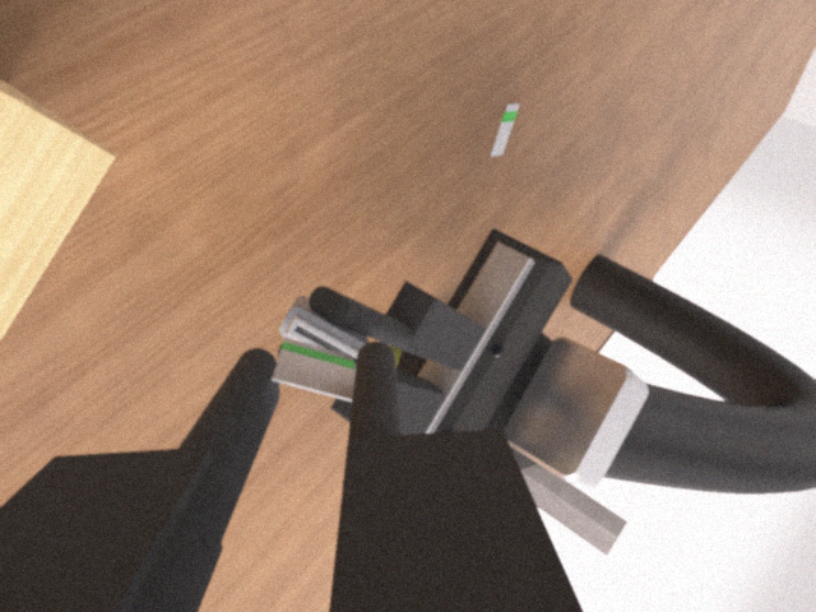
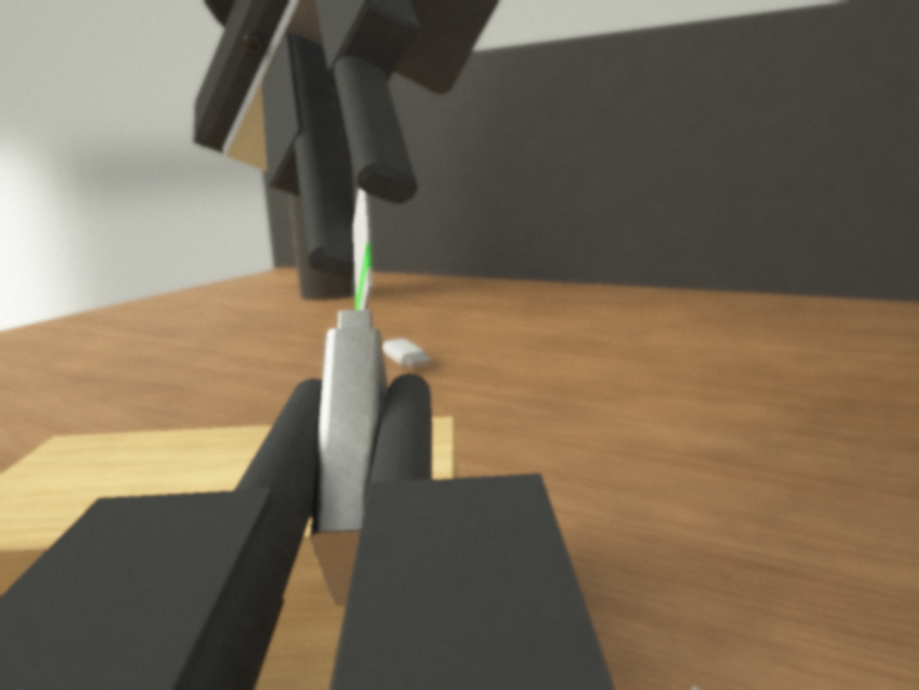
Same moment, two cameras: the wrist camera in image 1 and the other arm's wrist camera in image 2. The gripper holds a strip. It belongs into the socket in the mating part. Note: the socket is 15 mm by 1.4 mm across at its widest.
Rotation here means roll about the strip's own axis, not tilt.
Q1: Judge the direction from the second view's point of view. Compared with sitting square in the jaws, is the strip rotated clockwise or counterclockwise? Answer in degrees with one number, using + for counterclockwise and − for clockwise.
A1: +21
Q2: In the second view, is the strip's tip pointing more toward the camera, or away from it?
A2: toward
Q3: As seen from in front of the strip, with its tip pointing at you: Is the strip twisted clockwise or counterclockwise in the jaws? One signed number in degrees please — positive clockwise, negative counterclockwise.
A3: -21
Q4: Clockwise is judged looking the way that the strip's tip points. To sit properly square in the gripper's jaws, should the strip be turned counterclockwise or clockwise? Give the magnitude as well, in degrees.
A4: counterclockwise, 21°
